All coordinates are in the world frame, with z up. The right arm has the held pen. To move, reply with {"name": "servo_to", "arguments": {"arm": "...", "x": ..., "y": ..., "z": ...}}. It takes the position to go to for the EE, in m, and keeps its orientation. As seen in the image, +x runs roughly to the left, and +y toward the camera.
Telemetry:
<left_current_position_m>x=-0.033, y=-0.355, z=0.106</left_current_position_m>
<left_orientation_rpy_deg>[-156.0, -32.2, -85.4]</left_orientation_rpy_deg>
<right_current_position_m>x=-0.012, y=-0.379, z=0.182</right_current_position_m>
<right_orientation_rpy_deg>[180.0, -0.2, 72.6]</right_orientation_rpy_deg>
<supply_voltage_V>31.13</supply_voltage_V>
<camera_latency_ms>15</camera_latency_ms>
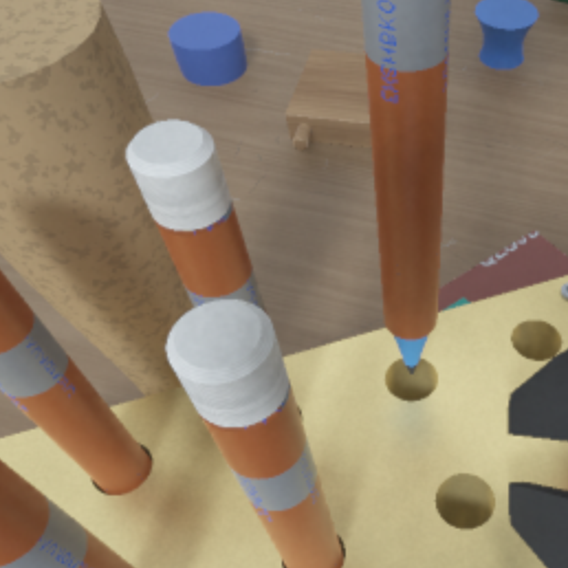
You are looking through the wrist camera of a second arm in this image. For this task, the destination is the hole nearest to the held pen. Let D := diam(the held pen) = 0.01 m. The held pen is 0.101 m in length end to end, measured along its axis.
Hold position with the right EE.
{"name": "servo_to", "arguments": {"arm": "right", "x": -0.012, "y": -0.379, "z": 0.182}}

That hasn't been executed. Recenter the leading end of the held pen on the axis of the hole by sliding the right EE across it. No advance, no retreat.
{"name": "servo_to", "arguments": {"arm": "right", "x": -0.012, "y": -0.379, "z": 0.182}}
